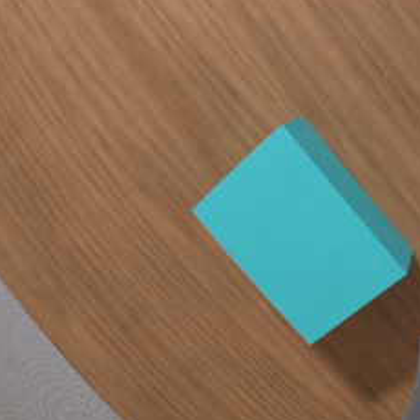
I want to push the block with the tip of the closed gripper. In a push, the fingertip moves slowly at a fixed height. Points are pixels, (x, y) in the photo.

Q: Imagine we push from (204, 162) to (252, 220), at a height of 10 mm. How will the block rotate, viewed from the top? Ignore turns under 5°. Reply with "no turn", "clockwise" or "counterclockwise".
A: counterclockwise
